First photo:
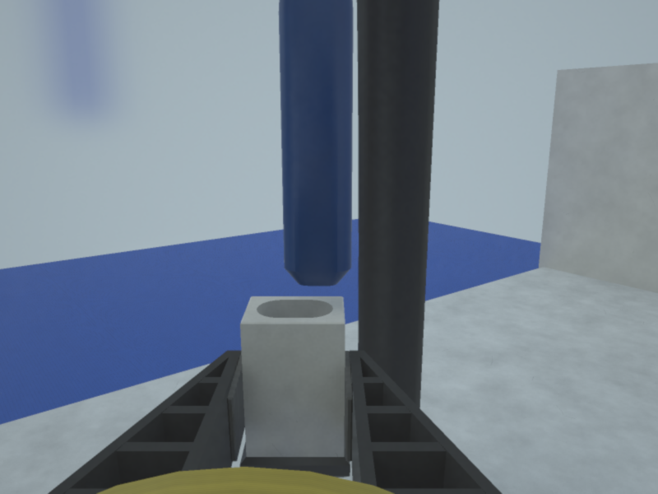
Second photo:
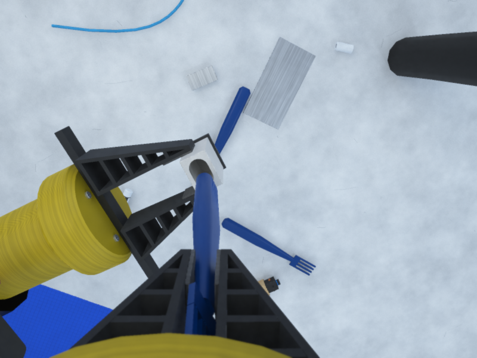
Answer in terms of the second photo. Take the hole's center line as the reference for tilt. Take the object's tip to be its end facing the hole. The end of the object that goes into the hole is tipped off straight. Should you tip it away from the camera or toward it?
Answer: toward

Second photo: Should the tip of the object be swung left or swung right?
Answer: It should be swung right.

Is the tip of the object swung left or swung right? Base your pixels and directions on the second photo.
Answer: It's swung left.

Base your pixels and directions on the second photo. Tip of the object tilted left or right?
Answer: Left

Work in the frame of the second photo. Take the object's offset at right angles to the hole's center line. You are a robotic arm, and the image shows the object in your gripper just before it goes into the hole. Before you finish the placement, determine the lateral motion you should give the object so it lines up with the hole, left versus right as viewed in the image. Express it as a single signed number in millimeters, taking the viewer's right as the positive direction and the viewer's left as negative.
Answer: -4 mm

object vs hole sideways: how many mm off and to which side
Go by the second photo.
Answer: 4 mm, right

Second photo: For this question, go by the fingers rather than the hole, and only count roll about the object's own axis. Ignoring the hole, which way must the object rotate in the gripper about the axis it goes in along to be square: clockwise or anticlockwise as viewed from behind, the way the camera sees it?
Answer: clockwise

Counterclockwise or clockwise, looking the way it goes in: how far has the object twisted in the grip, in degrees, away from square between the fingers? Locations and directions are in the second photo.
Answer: counterclockwise, 23 degrees

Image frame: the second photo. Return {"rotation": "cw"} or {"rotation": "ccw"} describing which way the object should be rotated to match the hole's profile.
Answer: {"rotation": "ccw"}

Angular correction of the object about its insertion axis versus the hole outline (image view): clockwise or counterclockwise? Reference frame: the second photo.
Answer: counterclockwise

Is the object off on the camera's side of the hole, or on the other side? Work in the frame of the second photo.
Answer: the other side

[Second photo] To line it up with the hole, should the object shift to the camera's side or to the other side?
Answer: the camera's side

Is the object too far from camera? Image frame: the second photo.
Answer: Yes
